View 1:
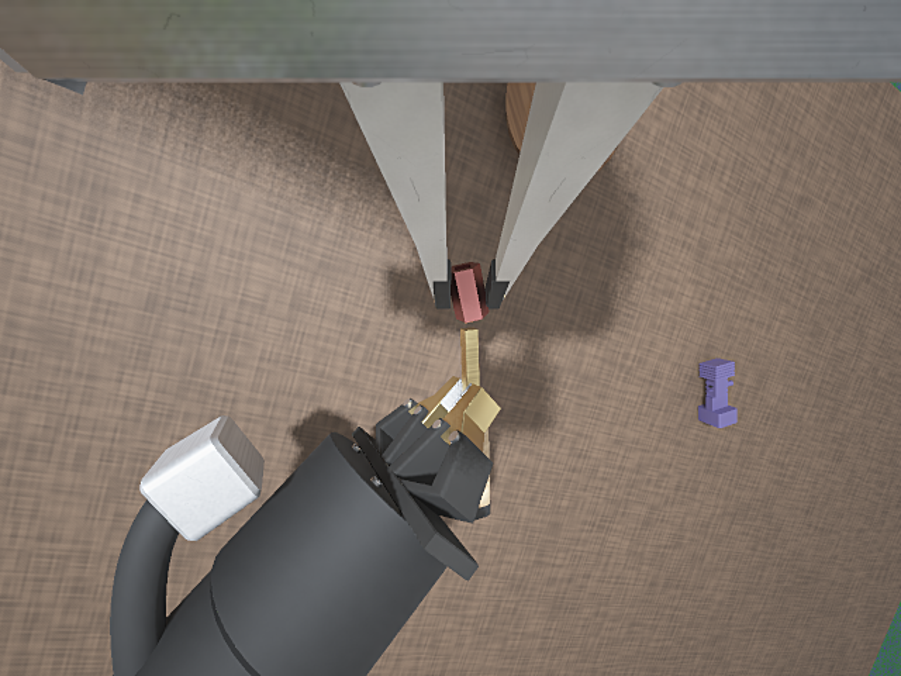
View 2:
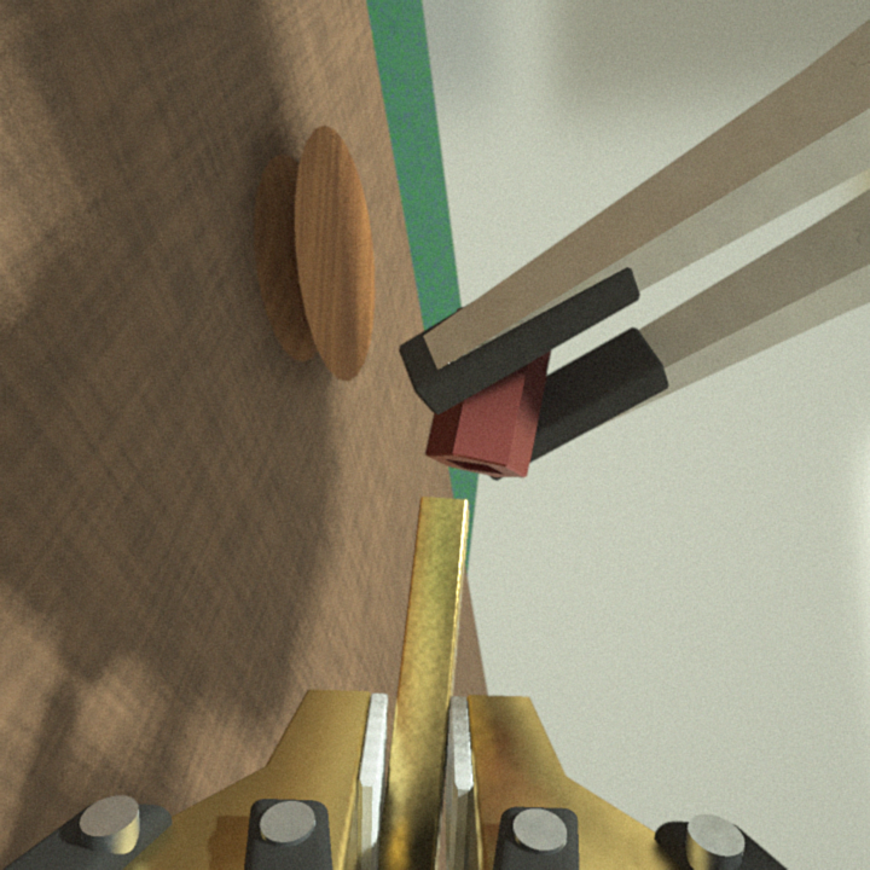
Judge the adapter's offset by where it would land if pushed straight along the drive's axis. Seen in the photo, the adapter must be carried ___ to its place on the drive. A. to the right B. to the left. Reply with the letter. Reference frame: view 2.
B
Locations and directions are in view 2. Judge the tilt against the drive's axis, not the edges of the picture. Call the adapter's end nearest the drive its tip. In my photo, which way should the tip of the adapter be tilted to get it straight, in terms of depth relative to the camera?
Toward the camera
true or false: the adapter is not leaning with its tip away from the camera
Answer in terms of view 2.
false
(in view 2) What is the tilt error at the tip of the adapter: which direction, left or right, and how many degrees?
Left, 7°
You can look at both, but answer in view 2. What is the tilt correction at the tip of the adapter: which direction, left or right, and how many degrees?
Right, 7°
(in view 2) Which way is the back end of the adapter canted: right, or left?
It's canted right.
